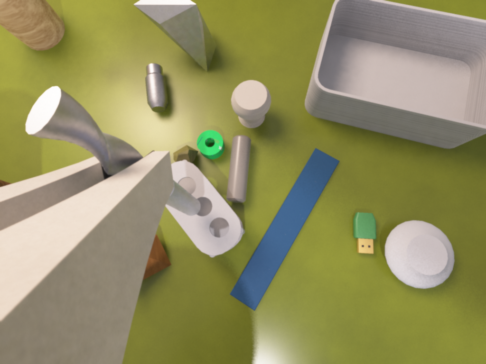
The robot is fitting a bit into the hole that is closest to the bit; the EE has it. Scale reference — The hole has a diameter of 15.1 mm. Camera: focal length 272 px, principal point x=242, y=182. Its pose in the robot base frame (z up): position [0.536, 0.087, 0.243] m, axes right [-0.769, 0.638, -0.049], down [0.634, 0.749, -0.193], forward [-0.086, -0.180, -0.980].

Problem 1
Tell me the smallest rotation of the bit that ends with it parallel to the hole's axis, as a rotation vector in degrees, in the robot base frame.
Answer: [-4, 1, 0]
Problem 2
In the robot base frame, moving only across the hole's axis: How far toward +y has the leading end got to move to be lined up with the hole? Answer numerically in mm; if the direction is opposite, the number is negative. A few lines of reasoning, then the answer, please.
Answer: Move to the right ≈ 3.9 mm, along [-0.77, 0.64, 0.00]
Move toward the bottom of the picture ≈ -2.2 mm, along [0.64, 0.77, 0.00]
y: 3.9 × 0.64 + -2.2 × 0.77 = 0.8 mm
Answer: +0.8
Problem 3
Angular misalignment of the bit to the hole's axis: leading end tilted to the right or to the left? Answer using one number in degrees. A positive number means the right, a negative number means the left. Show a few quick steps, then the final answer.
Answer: Leading end at x=192, y=207
50 mm back along its center line: x=167, y=191
If it were straight, that would be at x=169, y=197
The difference has a component of 2.3 px to the left
At about 1.88 px/mm, that's 2.3 / 1.88 = 1.2 mm
Its back end leans asin(1.2 / 50) = 1° that way, so its leading end points to the right
Answer: +1
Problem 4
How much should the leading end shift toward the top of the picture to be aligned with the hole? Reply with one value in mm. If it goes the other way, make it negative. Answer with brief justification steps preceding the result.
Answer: Leading end at x=192, y=207, hole at x=202, y=206
Gap along the axis ≈ 17.7 mm
Pushed straight in, it lands at x=197, y=209
Its miss has a component of 2.8 px toward the bottom of the picture
Scale that way ≈ 1.3 px/mm
Offset = 2.8 / 1.3 = 2.2 mm
Answer: +2.2
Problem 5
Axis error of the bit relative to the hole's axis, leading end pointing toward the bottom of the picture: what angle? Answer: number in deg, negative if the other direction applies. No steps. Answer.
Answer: +4
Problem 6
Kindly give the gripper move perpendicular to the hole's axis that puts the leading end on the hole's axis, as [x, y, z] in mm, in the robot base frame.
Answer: [-4.4, 0.8, 0.0]
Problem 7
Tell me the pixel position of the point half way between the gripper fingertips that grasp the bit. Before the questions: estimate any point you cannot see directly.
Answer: x=141, y=168
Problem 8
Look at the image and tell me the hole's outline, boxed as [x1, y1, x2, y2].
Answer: [192, 196, 212, 216]
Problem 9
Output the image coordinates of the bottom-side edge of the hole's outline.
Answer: x=202, y=216
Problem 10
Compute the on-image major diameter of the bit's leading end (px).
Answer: 15 px
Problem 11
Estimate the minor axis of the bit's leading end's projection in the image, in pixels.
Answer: 14 px
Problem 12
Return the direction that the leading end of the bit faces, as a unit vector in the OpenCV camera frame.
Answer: [0.07, 0.25, 0.96]
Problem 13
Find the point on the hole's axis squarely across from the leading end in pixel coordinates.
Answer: x=197, y=203
